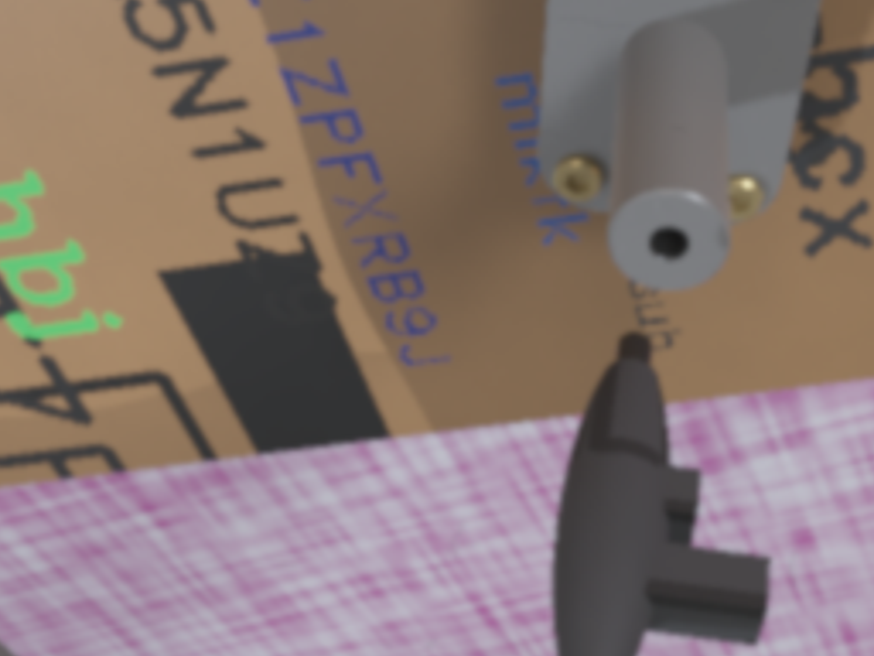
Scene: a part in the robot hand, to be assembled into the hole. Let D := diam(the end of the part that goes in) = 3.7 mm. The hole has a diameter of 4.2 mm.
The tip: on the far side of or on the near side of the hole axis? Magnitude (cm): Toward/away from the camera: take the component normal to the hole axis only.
far side, 0.20 cm
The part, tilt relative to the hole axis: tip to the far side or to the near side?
near side
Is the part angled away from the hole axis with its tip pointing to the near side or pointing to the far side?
near side
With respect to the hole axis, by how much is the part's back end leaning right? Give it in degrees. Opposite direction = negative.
-4
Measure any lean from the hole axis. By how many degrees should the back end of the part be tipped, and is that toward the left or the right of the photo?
4°, toward the right.
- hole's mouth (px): [669, 243]
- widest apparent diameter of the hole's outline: 38 px
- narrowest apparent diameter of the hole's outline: 32 px
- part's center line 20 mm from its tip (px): [616, 489]
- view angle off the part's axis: 45°
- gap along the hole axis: 1.45 cm
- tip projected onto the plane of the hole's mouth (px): [638, 257]
